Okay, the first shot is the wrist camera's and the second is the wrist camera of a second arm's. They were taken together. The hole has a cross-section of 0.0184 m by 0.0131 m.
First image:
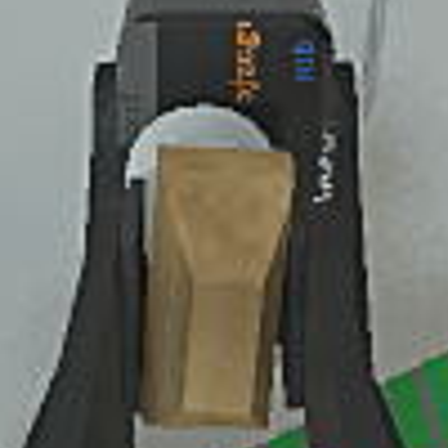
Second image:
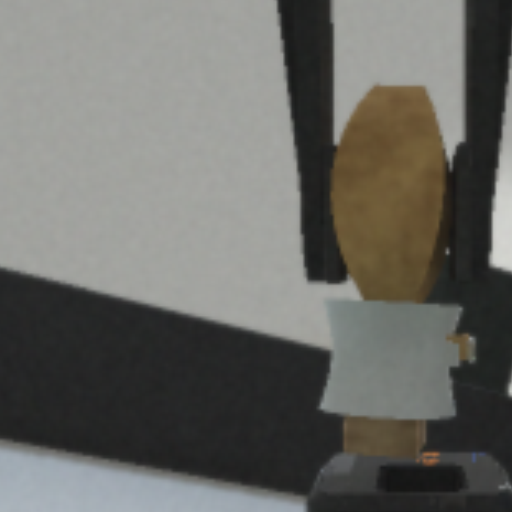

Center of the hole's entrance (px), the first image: (236, 161)
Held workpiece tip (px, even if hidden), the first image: (198, 171)
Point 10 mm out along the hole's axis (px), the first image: (237, 186)
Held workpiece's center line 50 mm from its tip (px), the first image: (219, 326)
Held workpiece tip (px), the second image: (386, 448)
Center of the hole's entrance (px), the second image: (421, 477)
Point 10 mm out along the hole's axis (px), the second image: (421, 416)
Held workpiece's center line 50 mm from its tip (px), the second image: (402, 132)
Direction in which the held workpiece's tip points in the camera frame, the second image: [-0.06, 0.99, 0.13]
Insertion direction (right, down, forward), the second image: [0.00, 0.98, 0.17]
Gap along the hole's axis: 4.7 mm
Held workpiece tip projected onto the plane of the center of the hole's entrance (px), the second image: (386, 476)
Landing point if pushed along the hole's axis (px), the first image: (198, 159)
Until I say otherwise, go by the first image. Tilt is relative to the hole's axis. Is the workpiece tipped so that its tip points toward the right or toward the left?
Its tip points toward the left.
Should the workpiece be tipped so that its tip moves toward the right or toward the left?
Its tip should move toward the right.
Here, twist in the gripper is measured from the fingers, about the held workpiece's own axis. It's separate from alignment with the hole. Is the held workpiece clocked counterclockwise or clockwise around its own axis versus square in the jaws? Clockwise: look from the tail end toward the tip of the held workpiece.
Clockwise
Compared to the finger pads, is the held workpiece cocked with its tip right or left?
Left
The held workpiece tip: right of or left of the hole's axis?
Left
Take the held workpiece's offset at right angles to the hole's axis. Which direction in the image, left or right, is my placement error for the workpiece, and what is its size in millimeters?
Left, 5.8 mm
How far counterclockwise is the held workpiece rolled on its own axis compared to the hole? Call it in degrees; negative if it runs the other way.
-5.1
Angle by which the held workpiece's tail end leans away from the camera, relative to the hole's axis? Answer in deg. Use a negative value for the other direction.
-2.5
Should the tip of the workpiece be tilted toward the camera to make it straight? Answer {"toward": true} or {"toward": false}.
{"toward": true}
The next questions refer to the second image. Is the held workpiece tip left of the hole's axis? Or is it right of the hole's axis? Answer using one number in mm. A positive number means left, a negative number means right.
5.8
